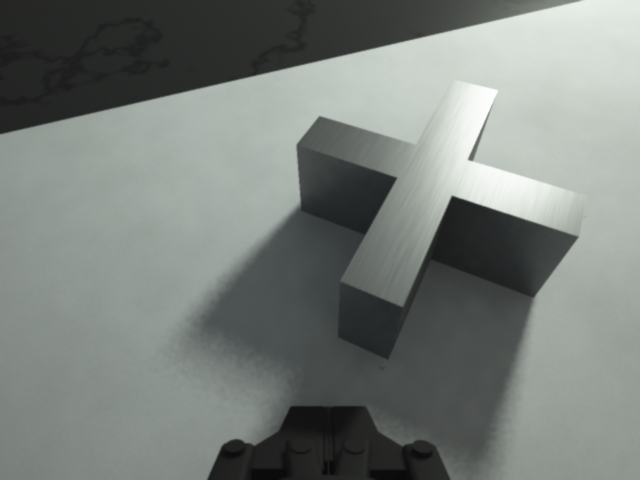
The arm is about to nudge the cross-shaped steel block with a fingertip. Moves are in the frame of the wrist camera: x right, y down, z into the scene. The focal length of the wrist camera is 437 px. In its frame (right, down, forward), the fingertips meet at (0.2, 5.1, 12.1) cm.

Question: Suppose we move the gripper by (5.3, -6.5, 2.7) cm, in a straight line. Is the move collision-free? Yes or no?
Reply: No

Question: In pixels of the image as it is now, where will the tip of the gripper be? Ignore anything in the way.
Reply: (484, 199)

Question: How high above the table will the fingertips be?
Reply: 2.2 cm
